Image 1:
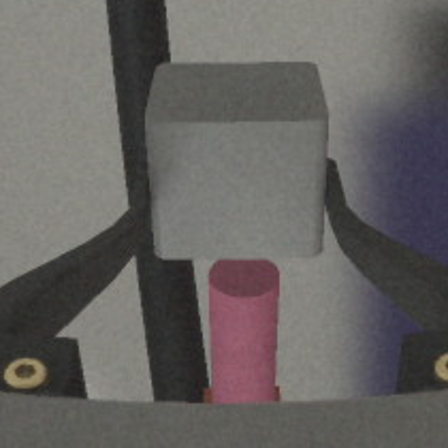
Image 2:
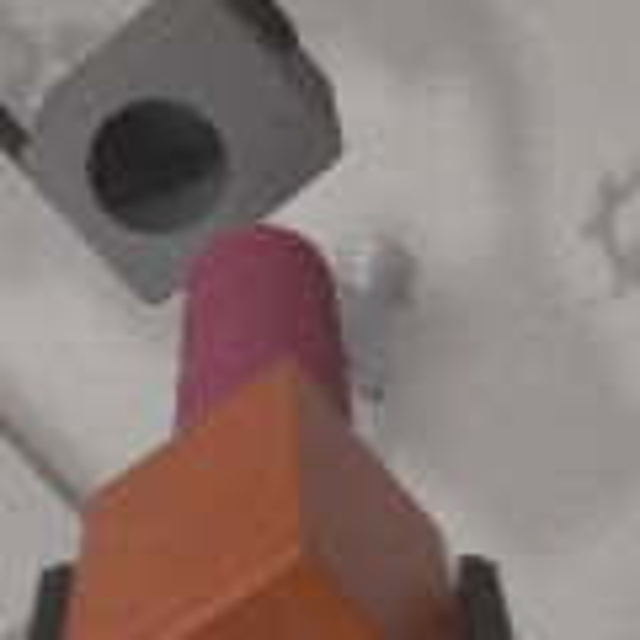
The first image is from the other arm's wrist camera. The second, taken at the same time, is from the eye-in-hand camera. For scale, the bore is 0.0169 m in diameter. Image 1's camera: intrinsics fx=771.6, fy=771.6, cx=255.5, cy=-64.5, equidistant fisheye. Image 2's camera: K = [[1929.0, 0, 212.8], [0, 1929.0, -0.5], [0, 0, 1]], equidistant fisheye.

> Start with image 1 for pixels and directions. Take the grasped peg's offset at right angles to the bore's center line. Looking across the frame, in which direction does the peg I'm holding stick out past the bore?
To the right.
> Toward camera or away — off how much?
13.2 mm away from the camera.
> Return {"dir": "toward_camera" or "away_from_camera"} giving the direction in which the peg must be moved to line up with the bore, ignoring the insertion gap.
{"dir": "toward_camera"}
